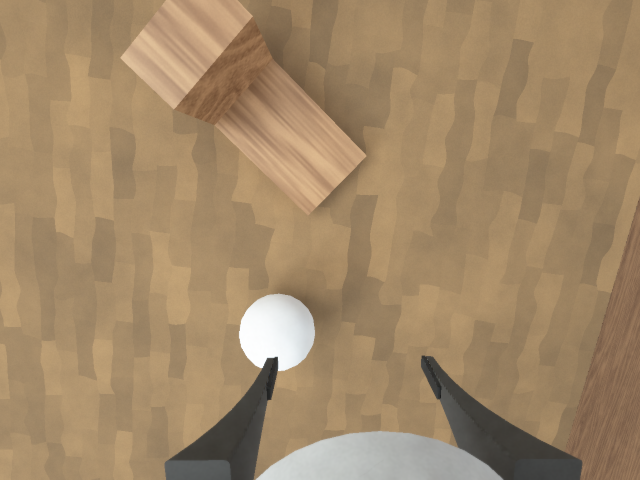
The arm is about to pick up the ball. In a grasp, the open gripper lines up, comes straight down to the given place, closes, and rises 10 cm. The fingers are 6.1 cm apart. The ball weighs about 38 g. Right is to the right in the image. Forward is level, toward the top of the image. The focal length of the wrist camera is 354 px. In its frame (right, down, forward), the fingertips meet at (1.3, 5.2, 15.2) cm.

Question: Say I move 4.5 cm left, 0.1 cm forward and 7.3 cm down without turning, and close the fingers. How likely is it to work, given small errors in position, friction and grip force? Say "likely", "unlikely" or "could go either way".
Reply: unlikely

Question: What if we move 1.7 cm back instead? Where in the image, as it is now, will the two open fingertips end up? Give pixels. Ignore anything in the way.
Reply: (279, 397) and (418, 396)

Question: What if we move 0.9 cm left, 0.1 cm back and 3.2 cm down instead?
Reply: (268, 330) and (386, 329)

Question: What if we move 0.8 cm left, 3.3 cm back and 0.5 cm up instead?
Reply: (260, 435) and (401, 435)

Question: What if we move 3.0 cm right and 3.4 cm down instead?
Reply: (343, 327) and (460, 326)

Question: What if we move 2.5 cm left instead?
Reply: (219, 361) and (361, 360)

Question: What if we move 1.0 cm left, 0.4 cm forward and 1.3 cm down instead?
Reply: (260, 339) and (392, 338)

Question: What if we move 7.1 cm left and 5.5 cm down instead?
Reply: (168, 310) and (272, 309)

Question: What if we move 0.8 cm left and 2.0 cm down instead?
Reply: (266, 339) and (392, 338)
